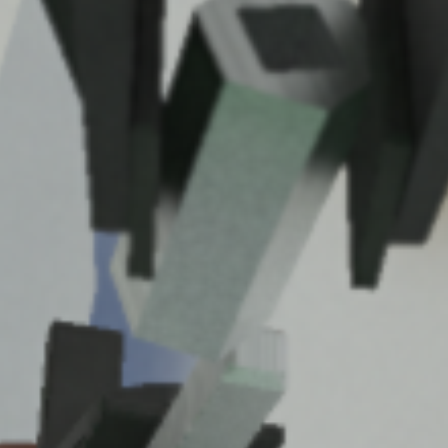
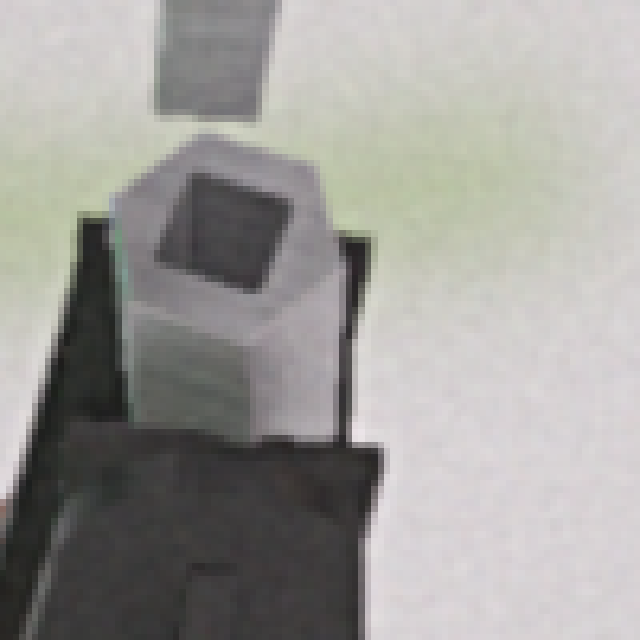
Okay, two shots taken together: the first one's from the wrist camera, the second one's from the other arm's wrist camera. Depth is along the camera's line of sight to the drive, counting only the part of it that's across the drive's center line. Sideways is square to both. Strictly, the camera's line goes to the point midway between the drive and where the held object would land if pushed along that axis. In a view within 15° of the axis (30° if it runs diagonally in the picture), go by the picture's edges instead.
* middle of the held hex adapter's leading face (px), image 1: (188,295)
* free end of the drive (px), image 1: (256,349)
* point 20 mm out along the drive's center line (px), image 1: (334,225)
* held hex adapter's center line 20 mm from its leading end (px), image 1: (249,141)
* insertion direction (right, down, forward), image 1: [-0.22, 0.56, 0.80]
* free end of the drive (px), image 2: (205,82)
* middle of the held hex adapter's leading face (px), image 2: (224,231)
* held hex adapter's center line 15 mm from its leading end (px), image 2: (227,345)
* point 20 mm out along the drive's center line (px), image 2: (184,233)
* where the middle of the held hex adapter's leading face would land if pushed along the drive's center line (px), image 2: (230,198)
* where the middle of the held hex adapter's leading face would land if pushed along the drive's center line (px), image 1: (176,319)
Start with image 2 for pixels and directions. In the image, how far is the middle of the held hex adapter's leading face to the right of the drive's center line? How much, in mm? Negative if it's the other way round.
2.4
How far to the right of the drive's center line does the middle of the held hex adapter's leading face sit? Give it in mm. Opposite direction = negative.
2.4
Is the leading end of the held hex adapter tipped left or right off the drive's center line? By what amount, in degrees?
5 deg left
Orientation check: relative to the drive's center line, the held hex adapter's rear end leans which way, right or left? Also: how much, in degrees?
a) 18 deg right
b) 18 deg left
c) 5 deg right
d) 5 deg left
c
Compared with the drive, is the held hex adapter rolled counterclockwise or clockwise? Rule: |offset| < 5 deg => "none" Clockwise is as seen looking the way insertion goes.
counterclockwise
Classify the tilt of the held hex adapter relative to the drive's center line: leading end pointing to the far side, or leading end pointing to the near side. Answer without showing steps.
far side
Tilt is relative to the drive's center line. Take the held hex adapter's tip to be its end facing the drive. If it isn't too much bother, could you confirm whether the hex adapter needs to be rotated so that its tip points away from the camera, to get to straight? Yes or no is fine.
No
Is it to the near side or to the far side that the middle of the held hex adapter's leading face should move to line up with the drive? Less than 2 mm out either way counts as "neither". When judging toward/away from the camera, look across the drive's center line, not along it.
far side
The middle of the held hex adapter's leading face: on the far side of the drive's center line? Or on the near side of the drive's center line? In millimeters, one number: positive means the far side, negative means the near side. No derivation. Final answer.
-7.3
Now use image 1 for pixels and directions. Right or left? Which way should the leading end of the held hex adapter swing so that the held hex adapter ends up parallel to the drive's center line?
left
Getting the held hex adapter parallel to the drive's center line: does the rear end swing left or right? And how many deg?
4 deg right
